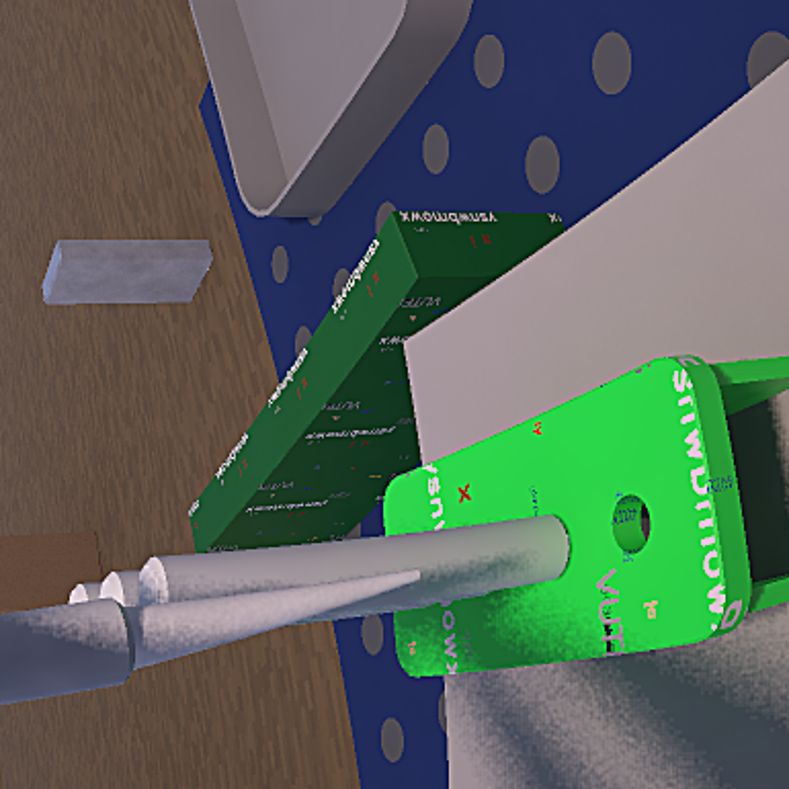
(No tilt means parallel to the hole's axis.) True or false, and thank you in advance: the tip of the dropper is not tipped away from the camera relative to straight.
True
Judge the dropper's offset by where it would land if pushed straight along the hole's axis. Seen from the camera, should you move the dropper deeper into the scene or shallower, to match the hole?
Deeper
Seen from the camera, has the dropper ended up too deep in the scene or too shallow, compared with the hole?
Too shallow
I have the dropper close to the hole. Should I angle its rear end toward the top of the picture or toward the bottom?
Top
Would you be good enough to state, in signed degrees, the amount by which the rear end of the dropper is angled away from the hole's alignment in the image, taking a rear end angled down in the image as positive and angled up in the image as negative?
+5.8°
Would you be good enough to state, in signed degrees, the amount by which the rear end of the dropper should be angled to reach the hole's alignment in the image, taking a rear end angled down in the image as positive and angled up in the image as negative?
-5.8°
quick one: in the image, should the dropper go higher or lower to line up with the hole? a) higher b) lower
a
